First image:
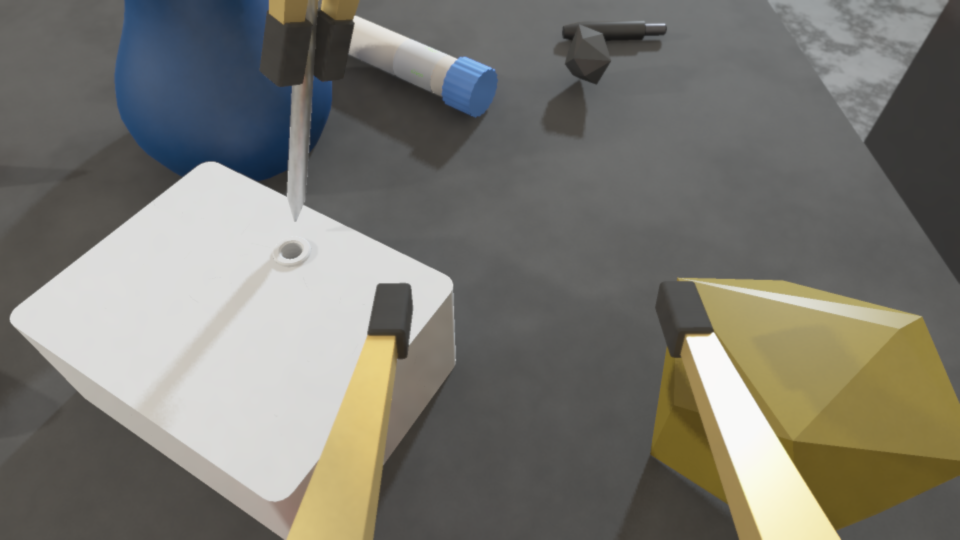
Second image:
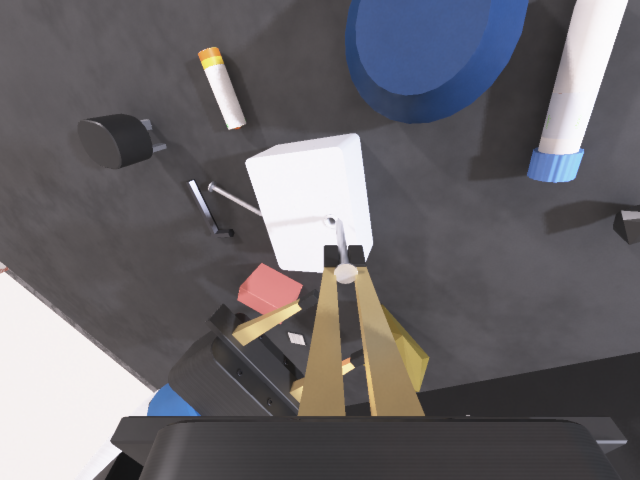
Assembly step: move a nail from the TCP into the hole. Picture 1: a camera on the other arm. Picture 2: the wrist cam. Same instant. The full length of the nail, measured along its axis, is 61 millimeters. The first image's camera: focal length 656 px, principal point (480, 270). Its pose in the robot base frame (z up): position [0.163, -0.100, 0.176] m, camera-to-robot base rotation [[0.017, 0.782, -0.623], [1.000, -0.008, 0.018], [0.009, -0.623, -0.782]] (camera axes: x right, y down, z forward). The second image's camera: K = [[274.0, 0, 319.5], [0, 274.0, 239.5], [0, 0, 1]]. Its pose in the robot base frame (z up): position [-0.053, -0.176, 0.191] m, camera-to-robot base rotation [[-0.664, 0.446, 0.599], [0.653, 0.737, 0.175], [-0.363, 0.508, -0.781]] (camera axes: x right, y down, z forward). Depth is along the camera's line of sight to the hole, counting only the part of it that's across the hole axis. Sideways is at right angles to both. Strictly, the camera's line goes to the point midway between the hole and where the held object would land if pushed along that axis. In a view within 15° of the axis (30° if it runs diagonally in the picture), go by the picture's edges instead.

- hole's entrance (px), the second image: (331, 221)
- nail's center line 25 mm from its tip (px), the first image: (299, 136)

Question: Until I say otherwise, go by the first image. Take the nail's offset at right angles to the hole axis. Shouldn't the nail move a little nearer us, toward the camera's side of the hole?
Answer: Yes

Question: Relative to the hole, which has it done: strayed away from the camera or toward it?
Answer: away
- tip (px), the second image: (338, 218)
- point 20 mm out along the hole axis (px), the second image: (320, 236)
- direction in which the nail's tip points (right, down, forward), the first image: [-0.20, 0.83, 0.53]
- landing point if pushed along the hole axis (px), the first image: (297, 228)
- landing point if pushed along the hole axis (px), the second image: (339, 216)
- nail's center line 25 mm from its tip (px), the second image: (340, 236)
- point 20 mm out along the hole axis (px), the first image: (273, 197)

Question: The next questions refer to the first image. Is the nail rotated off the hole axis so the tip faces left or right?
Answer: left

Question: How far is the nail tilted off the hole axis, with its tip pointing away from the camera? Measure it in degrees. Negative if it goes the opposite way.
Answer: -13
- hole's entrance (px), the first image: (291, 249)
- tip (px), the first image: (295, 221)
